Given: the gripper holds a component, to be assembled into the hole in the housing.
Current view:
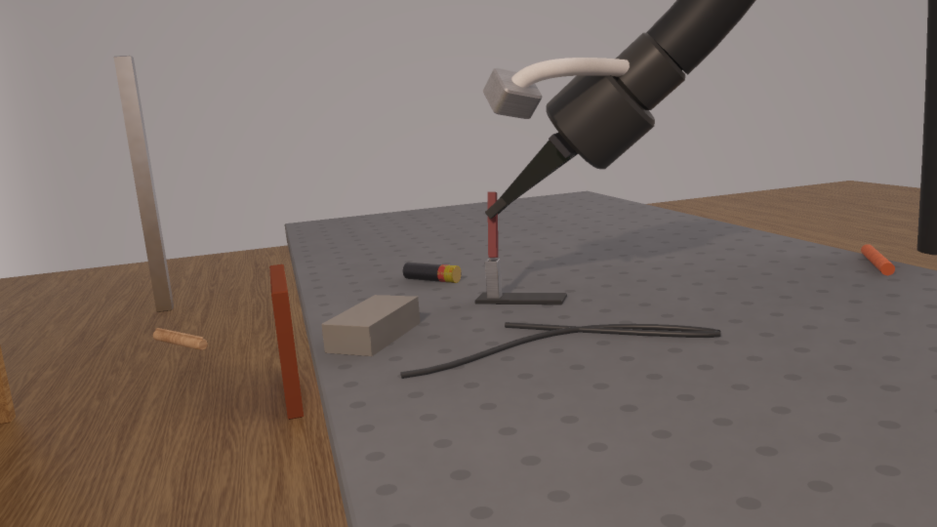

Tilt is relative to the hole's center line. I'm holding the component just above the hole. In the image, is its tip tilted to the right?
No

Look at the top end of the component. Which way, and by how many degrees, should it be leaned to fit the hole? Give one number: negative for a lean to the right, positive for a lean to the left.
+3°

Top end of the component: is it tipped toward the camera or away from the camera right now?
away
